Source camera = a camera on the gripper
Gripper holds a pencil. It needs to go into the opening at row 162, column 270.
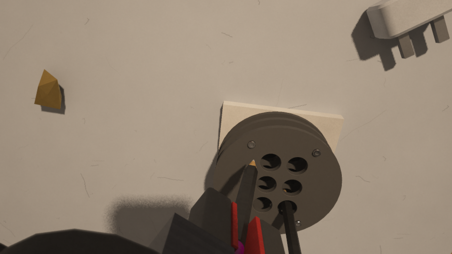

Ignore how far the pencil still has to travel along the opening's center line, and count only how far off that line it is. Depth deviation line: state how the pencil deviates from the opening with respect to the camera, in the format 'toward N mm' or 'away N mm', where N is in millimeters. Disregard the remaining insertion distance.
toward 10.4 mm
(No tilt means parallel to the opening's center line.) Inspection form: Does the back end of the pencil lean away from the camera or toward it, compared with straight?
The back end leans 7° toward the camera.
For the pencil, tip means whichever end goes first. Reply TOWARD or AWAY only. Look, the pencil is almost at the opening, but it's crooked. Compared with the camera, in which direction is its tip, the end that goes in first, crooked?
AWAY
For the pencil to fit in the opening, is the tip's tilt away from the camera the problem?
Yes
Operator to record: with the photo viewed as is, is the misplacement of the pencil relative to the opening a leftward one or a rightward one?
Leftward
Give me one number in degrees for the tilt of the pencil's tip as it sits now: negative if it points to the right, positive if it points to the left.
-5°
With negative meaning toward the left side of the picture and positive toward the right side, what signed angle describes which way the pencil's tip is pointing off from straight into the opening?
+5°
